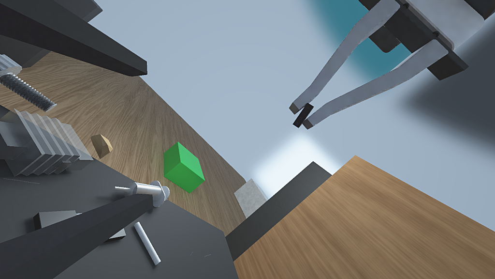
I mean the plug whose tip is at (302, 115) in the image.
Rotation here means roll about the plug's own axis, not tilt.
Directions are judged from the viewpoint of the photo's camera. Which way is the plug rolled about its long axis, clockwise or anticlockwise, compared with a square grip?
Anticlockwise
